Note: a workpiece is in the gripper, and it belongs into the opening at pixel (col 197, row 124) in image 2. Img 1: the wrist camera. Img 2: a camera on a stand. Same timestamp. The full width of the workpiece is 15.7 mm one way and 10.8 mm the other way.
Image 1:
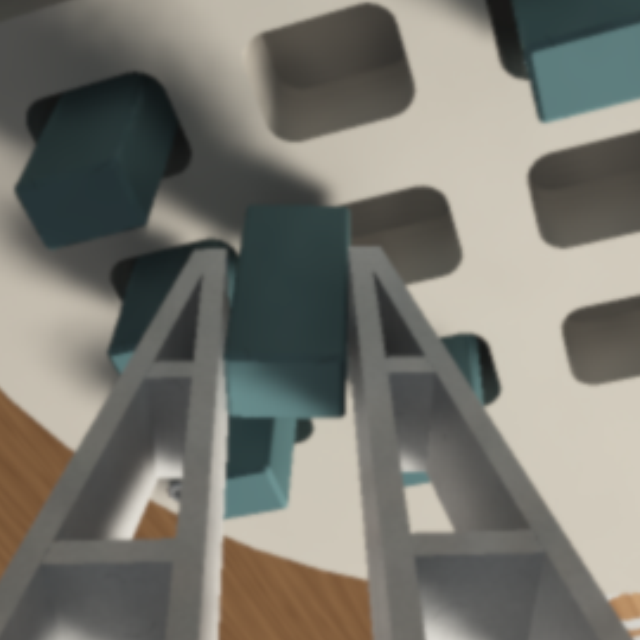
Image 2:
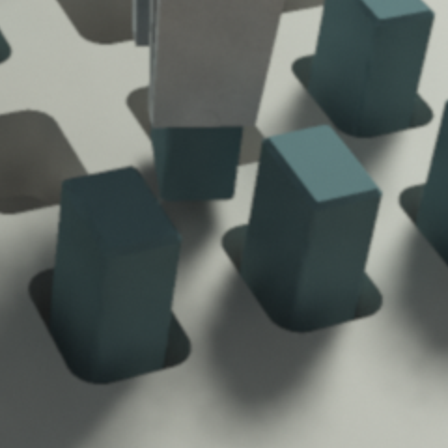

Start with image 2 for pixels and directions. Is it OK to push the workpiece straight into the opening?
Not yet. Twist the workpiece 18° counterclockwise, as seen from its tail end. Shift the workpiece 13.9 mm to the far side. Then slide it straight in.

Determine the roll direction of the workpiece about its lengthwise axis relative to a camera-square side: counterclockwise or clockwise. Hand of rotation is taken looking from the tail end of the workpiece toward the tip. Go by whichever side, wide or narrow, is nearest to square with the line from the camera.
counterclockwise
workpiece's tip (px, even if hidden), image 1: (298, 232)
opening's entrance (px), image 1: (385, 243)
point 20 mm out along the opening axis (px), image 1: (385, 322)
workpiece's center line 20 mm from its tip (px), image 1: (291, 310)
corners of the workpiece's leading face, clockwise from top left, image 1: (251, 206), (344, 207), (343, 258), (254, 256)
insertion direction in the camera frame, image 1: [0.06, -0.64, 0.76]
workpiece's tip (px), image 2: (190, 170)
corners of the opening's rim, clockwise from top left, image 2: (117, 91), (216, 72), (279, 157), (176, 179)
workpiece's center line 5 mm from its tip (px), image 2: (194, 143)
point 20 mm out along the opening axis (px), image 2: (212, 18)
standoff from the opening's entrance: 2.1 mm
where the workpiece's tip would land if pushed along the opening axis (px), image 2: (189, 181)
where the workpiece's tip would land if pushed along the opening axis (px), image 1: (299, 225)

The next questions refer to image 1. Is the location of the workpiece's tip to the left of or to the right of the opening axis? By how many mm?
left, 13.7 mm

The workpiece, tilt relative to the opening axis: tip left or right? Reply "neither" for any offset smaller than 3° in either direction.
neither
